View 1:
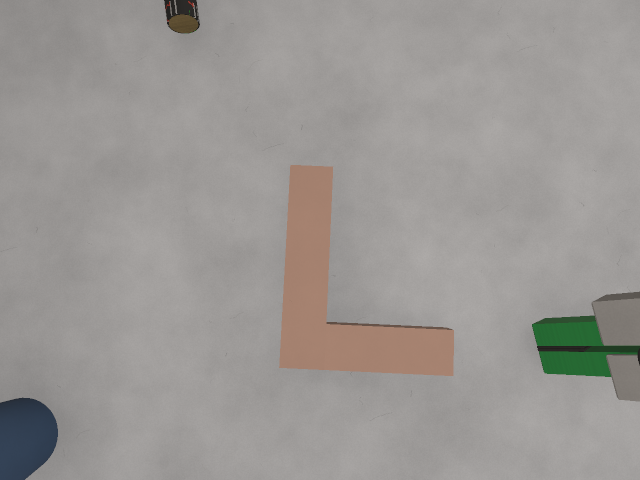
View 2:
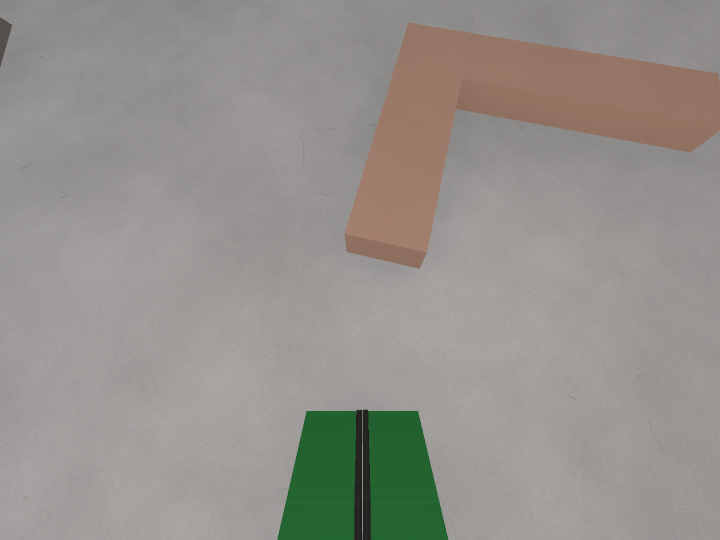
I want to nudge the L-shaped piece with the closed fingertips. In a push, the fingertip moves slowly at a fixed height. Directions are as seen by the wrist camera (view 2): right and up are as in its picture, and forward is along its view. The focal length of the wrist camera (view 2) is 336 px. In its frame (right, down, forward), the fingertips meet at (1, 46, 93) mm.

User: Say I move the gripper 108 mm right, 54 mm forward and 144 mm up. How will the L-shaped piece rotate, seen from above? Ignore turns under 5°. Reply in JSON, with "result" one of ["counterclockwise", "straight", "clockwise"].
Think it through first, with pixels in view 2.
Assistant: The push goes from (362, 435) to (609, 43).
In view 2, it goes mostly up.
The center of mass is at (495, 113). Projected to the push's height, it's at (498, 106).
The push's line passes right of the center of mass.
Pushing up, right of the center of mass, turns it counterclockwise.
Answer: {"result": "counterclockwise"}
